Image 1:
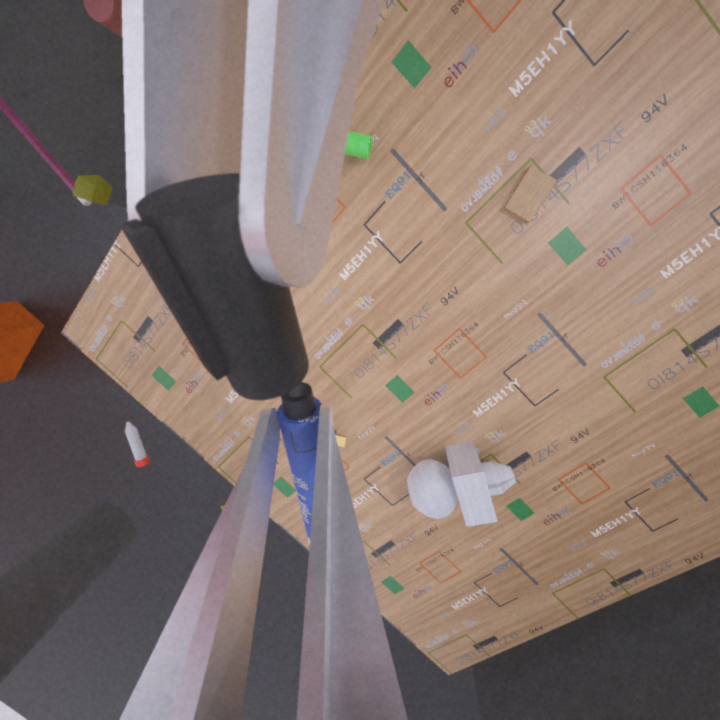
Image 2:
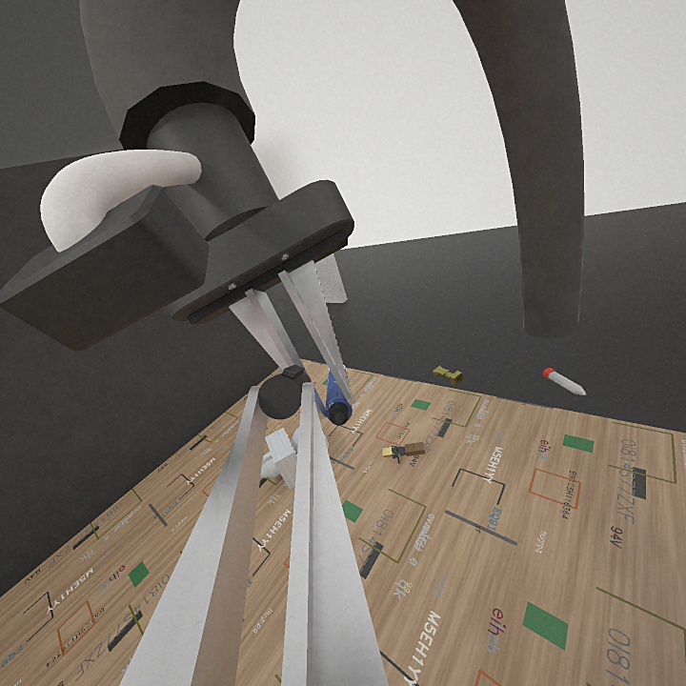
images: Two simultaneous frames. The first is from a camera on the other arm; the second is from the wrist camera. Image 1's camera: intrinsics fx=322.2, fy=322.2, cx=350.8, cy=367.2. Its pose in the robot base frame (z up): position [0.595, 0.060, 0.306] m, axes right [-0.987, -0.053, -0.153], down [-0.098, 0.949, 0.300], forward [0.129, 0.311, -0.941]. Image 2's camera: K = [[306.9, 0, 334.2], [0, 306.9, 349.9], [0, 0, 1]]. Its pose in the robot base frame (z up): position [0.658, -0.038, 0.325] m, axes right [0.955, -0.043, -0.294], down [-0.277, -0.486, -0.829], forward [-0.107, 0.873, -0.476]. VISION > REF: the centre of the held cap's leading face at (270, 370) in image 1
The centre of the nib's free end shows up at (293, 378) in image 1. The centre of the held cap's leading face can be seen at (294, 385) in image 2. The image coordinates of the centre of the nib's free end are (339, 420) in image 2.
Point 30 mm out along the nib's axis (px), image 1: (278, 300)
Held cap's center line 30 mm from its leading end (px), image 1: (211, 220)
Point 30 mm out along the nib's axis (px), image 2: (339, 445)
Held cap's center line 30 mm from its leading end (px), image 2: (281, 396)
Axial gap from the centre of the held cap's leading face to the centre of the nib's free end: 31 mm
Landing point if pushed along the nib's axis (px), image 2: (301, 369)
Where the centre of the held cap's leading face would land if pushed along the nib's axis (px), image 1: (293, 466)

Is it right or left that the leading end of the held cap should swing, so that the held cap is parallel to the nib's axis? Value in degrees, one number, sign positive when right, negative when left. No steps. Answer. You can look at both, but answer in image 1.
-5

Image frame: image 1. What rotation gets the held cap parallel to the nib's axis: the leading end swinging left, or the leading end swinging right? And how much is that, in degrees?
Left, 5°

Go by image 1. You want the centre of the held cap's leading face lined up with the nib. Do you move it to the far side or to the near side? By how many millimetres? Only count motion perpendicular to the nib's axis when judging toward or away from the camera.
Far side, 38 mm

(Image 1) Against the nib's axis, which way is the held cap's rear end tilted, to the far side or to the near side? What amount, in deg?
Near side, 9°

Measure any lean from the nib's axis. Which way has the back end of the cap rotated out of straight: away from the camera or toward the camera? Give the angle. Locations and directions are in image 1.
Toward the camera, 9°
